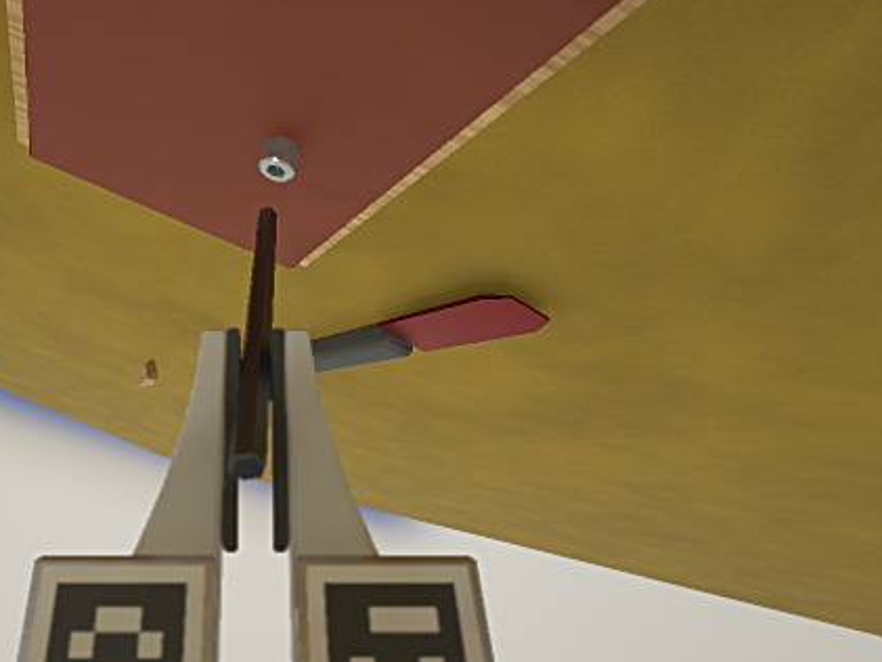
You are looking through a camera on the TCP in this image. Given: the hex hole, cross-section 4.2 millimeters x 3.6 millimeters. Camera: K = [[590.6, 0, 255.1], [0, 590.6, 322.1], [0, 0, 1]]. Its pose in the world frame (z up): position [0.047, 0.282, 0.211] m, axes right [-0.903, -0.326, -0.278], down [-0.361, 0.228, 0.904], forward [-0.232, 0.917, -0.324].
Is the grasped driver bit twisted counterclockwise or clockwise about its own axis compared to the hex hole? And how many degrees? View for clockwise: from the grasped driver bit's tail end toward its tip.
Can't tell exactly from this view: probably between 4 degrees counterclockwise and 49 degrees counterclockwise. I'd look again from closer, or from another side.
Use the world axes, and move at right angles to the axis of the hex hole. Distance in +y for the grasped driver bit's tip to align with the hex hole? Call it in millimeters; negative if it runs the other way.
+1.0
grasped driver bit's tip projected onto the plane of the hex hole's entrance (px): (281, 171)
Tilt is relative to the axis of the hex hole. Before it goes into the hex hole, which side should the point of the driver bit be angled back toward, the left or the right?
It should be angled back toward the right.
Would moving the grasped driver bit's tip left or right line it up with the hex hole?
left
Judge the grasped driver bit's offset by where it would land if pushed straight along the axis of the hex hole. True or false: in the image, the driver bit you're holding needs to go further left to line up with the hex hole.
True
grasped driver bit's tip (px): (267, 215)
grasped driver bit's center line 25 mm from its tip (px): (262, 275)
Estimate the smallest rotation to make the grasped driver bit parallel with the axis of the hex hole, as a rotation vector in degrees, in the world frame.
[-40, -3, 0]
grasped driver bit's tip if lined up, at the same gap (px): (261, 215)
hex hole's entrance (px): (275, 171)
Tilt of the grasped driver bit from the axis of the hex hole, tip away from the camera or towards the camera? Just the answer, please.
away
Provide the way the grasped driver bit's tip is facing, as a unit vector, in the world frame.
[-0.05, 0.65, -0.76]
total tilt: 41 degrees
